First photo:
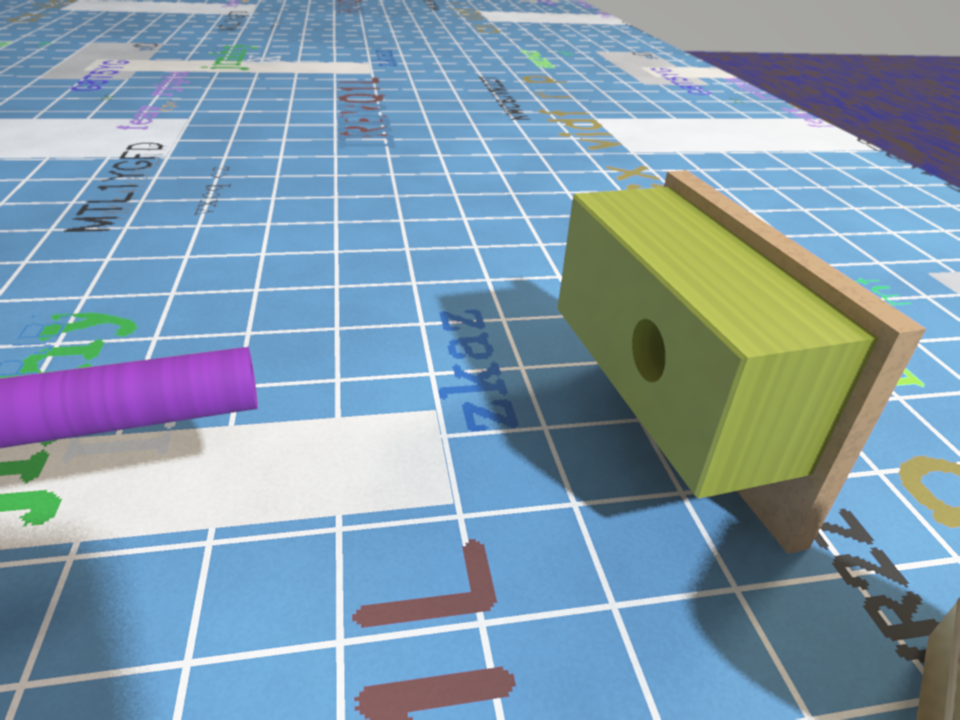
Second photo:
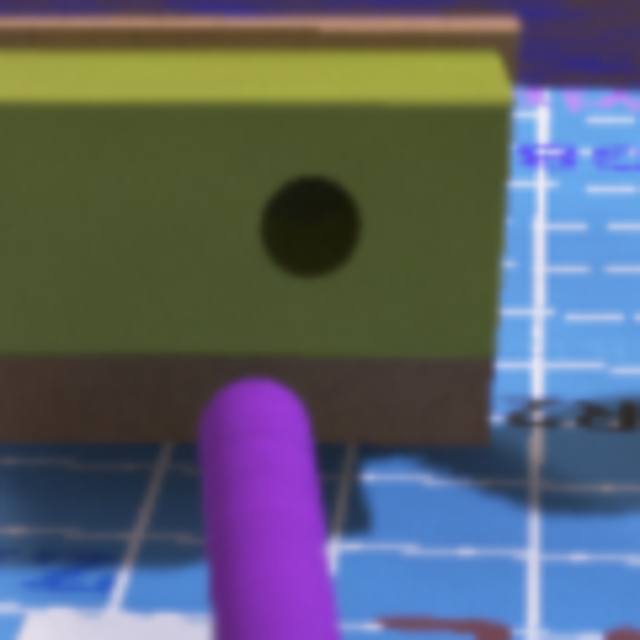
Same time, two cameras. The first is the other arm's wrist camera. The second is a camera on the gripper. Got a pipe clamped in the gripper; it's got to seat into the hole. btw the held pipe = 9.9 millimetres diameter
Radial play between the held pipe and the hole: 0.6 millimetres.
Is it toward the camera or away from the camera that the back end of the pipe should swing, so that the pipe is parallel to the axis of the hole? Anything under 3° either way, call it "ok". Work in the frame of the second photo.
ok
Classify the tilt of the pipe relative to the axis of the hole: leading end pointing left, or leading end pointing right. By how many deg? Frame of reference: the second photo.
1° left
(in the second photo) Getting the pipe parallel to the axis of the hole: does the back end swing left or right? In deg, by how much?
1° left
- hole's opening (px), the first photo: (648, 350)
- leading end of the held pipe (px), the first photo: (253, 377)
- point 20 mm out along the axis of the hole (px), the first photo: (540, 365)
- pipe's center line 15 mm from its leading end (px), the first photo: (148, 392)
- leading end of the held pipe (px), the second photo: (254, 434)
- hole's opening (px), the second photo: (310, 227)
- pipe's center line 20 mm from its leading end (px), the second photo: (262, 515)
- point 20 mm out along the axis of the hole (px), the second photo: (318, 281)
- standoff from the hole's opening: 65.2 mm
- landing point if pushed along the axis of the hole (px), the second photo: (240, 231)
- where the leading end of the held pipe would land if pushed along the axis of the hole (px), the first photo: (627, 329)
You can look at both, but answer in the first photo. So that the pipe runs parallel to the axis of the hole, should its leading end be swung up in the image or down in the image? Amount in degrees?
1° down
